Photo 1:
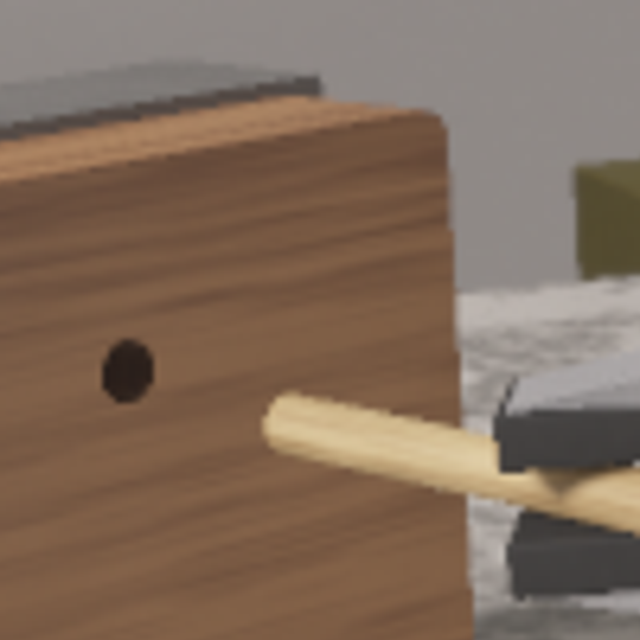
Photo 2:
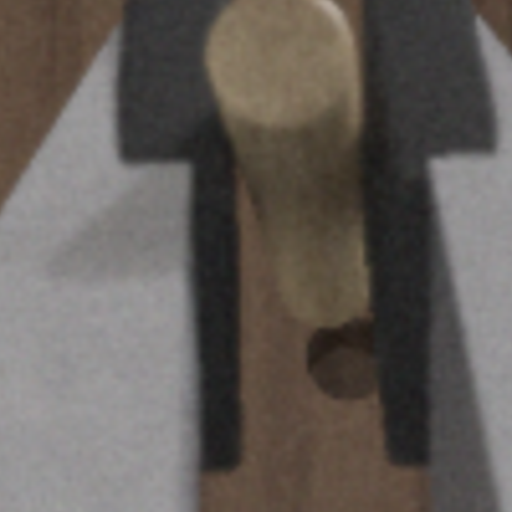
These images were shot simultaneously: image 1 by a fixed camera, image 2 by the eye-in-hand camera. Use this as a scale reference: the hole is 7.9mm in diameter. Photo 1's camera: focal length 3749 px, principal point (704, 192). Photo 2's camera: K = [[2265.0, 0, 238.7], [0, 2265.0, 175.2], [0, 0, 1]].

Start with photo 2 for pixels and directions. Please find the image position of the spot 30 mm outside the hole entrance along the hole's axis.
(352, 290)

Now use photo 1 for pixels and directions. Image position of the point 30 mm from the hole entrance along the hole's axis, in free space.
(284, 403)

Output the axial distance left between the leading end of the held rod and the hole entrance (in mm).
30.4

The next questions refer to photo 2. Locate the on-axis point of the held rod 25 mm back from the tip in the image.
(313, 226)

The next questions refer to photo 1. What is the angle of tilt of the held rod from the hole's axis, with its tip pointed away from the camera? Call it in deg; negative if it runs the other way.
-3

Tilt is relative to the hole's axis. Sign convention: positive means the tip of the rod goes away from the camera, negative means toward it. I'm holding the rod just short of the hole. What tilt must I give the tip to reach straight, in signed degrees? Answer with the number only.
3

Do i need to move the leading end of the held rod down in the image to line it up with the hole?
no

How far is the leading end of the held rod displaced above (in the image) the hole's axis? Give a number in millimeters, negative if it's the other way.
-2.1

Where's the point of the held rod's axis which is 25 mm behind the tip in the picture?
(436, 455)

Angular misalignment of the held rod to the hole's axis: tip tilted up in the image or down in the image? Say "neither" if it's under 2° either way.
neither

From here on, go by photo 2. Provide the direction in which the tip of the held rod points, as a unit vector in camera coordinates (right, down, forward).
[0.07, 0.20, 0.98]

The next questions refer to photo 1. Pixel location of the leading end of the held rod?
(285, 422)

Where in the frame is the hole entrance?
(128, 371)

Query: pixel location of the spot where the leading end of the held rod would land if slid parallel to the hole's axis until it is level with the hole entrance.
(126, 389)

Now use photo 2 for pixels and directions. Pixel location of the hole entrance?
(349, 357)

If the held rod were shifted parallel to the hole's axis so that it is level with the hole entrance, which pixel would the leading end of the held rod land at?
(325, 353)

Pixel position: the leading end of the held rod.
(324, 284)

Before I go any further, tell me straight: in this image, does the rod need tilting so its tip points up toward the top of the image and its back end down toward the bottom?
No

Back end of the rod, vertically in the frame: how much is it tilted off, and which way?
3°, down

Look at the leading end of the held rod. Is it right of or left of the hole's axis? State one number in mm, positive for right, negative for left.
-2.1

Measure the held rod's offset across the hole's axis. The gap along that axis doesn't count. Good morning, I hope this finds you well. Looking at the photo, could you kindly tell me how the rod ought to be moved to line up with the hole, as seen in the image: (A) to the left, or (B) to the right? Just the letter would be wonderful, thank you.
B
